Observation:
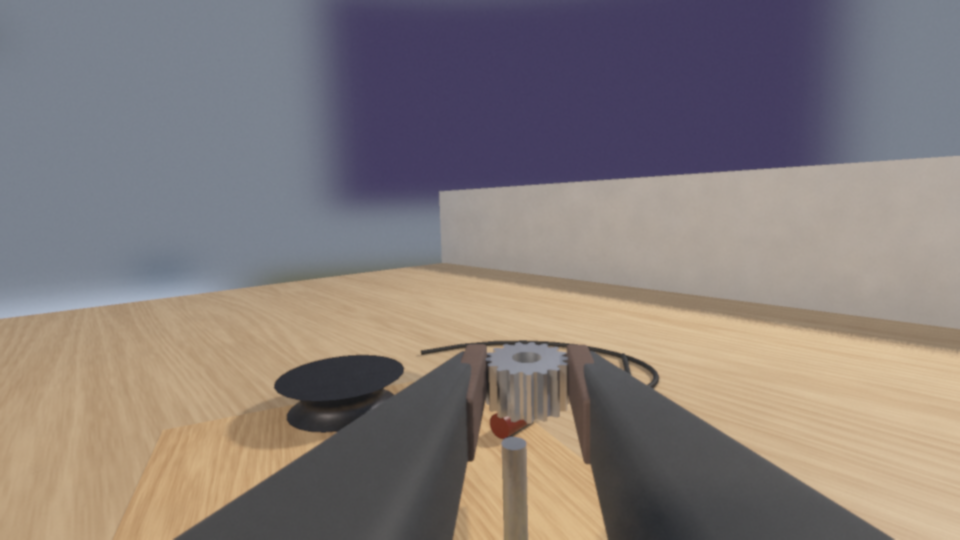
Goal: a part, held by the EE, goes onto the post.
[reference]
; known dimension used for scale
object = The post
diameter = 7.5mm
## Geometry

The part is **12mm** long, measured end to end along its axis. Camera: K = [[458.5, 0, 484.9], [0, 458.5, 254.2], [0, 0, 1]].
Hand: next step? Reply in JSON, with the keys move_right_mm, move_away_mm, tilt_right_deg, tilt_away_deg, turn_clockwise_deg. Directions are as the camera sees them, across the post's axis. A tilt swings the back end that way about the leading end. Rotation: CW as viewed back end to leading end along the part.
{"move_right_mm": -4.0, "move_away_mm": 12.3, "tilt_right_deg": 0, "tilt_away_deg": 3, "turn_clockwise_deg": 0}
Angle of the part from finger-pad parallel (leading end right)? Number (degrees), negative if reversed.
-0.1
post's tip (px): (513, 443)
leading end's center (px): (527, 401)
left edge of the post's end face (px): (501, 443)
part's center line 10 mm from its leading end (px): (526, 366)
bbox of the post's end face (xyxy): [501, 436, 526, 449]
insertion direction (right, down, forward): [0.03, 0.99, 0.11]
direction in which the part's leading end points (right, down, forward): [0.03, 0.99, 0.17]
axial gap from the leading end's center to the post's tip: 18 mm
